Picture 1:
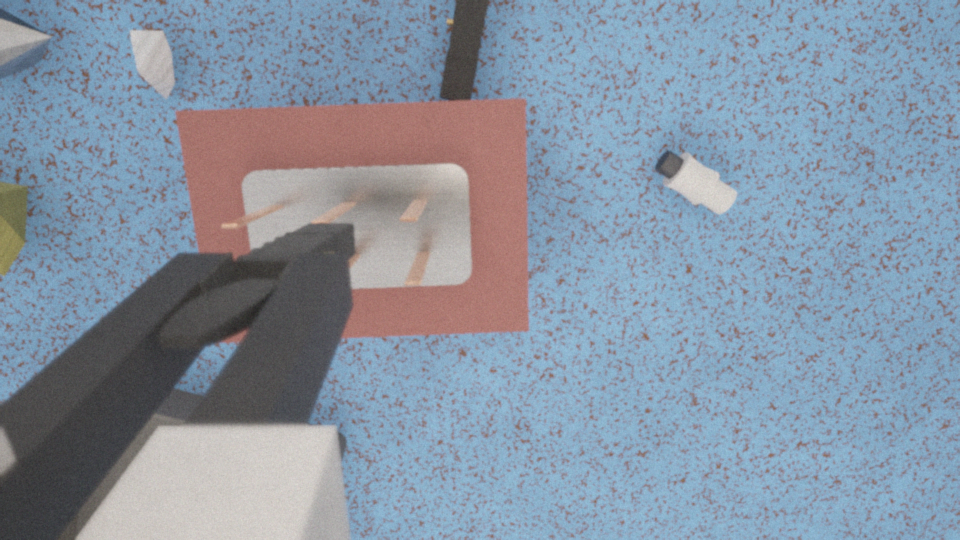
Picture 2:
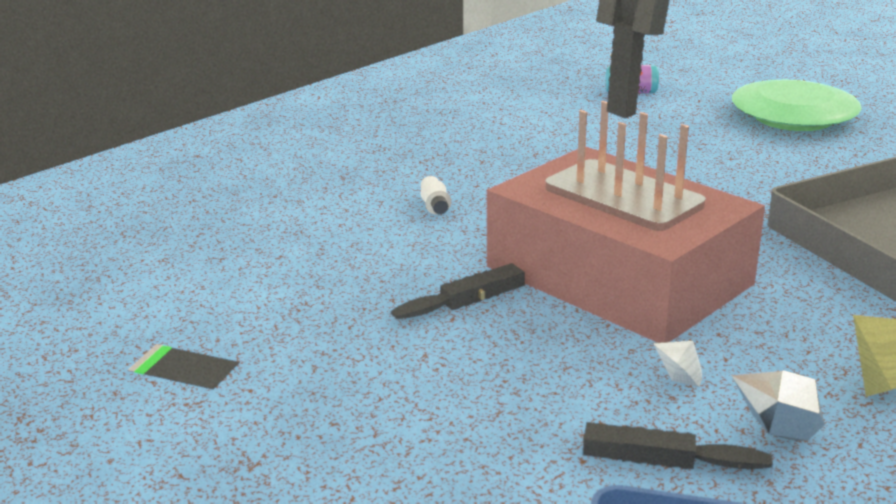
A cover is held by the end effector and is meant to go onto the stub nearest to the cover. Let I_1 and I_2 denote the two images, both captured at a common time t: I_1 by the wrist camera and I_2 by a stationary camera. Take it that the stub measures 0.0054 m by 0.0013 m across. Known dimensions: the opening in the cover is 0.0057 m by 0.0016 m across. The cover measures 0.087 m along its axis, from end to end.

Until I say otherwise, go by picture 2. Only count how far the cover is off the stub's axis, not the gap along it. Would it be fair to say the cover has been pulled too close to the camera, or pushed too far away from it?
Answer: pushed
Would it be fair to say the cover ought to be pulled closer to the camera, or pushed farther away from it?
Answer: pulled
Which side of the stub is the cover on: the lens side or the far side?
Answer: the far side
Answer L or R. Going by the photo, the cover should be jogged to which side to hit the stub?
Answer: R
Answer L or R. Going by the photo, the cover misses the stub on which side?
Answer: L
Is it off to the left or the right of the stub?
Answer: left
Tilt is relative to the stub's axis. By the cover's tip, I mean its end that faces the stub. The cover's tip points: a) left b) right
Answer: a
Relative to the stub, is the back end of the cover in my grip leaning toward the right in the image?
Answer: Yes
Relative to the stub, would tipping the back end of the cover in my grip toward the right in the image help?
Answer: No
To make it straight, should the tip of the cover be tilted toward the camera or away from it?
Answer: The tip should be tilted 2° toward the camera.
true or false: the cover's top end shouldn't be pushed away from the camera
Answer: false
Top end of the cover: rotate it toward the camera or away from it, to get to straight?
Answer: Away
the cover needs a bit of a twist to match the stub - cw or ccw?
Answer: ccw
